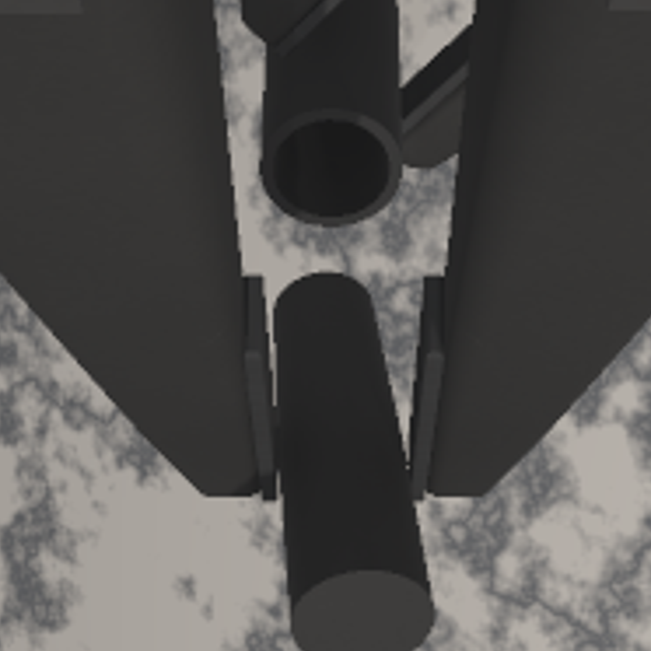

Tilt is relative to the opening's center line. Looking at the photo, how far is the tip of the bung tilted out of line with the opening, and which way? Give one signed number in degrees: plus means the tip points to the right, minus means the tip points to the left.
-5°
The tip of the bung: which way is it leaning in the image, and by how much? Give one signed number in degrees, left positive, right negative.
5°
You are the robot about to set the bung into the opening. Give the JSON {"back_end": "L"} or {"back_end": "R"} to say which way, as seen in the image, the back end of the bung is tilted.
{"back_end": "R"}
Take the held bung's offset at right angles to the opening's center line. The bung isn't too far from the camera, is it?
Yes, it is.
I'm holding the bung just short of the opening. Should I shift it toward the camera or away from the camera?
I should shift it toward the camera.
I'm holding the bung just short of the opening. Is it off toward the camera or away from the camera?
It's off away from the camera.
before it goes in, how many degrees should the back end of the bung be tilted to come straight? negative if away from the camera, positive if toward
-2°
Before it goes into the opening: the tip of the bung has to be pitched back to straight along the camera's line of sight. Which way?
Toward the lens
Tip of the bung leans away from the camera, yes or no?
Yes
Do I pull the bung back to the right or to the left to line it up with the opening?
right
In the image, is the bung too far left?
Yes
